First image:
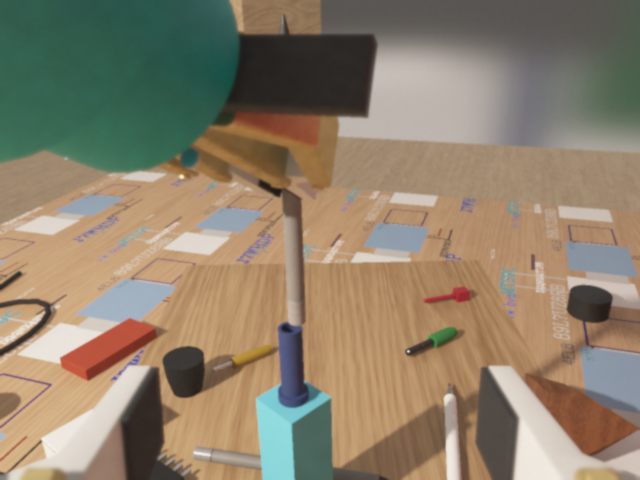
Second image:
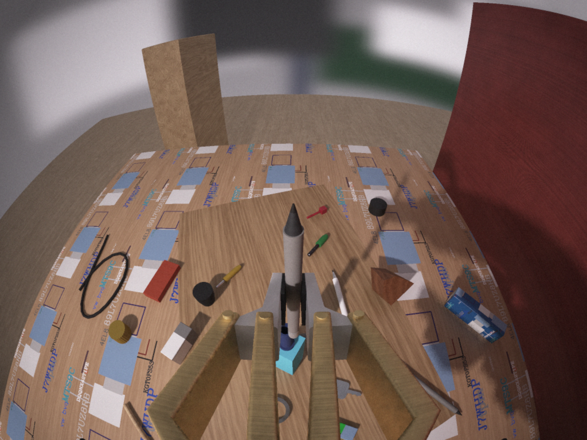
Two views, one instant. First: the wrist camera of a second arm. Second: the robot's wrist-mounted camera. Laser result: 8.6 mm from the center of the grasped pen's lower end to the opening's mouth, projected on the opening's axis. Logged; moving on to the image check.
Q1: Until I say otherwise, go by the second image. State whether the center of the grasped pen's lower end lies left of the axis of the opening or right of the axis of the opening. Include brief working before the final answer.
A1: Lower end at [293, 334], opening at [285, 329]
Gap along the axis ≈ 8.6 mm
Pushed straight in, it lands at [293, 337]
Its miss has a component of 7.7 px right
Scale that way ≈ 1.16 px/mm
Offset = 7.7 / 1.16 = 6.6 mm
Final answer: right

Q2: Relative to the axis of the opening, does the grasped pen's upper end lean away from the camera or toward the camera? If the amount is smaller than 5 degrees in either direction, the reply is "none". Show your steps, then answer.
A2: If it were straight, the grasped pen would be seen about 19° from end-on
It's seen about 19° from end-on
Its upper end leans 19 - 19 = 0°
Final answer: none

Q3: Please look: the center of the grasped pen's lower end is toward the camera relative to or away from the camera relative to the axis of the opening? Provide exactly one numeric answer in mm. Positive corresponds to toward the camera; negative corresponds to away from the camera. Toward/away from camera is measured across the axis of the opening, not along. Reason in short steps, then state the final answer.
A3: The second image: lower end at [293, 334], opening at [285, 329]
The first image: lower end at [297, 322], opening at [289, 327]
Let g be the gap along the axis, d the offset away from the second image's camera, and s the offset to the right in the second image
s ≈ 6.6 mm
In the second image it looks -4.5 mm out along the axis: 0.34 g + 0.94 d - 0.04 s = -4.5
In the first image it looks 2.3 mm out along the axis: 0.85 g + 0.5 d - 0.18 s = 2.3
Solving: g = 8.6 mm, d = -7.6 mm
Final answer: +7.6
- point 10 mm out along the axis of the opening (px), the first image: [289, 310]
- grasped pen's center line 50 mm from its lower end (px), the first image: [293, 227]
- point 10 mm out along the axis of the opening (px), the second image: [285, 325]
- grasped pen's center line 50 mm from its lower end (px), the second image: [293, 309]
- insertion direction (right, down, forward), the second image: [0.00, 0.71, 0.70]
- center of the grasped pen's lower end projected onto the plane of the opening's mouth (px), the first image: [298, 337]

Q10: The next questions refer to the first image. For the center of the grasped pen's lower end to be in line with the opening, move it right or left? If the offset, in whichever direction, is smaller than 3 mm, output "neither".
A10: left

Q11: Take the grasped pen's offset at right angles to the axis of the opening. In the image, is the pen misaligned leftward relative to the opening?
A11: No
